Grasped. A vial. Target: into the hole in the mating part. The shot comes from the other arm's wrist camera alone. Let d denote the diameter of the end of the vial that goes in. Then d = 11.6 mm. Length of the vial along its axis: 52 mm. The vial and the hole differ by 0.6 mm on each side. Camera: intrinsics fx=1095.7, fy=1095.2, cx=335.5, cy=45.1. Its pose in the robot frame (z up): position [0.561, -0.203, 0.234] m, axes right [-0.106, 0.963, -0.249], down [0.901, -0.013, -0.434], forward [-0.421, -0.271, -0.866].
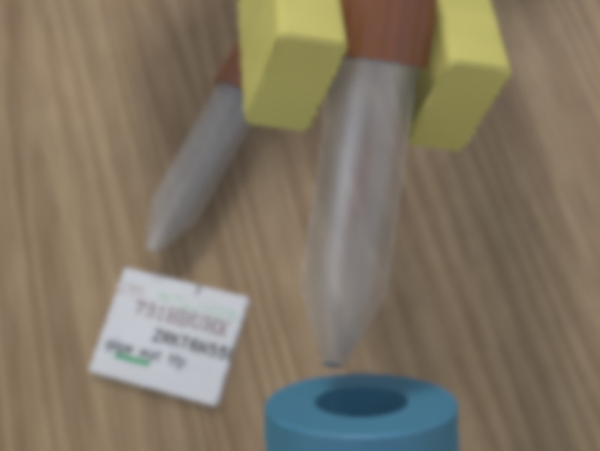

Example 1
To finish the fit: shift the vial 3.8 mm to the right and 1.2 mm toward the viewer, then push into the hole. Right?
No. Tilt the vial's rear end 9° to the left and 2° toward the viewer, pivoting on its leading end. Then make that move, and slide it straight in.
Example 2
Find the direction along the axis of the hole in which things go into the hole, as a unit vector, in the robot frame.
[0.90, 0.00, -0.44]
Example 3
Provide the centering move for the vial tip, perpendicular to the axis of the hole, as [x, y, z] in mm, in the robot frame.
[0.0, 4.0, 0.1]
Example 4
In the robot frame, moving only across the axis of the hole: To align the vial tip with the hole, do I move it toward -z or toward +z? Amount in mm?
+z, 0.1 mm
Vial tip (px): (332, 365)
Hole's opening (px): (361, 401)
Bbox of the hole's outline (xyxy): [313, 386, 408, 417]
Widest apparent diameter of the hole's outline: 94 px
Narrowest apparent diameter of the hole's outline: 31 px
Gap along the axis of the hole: 4.5 mm
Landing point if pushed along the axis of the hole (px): (333, 398)
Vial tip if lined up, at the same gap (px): (360, 367)
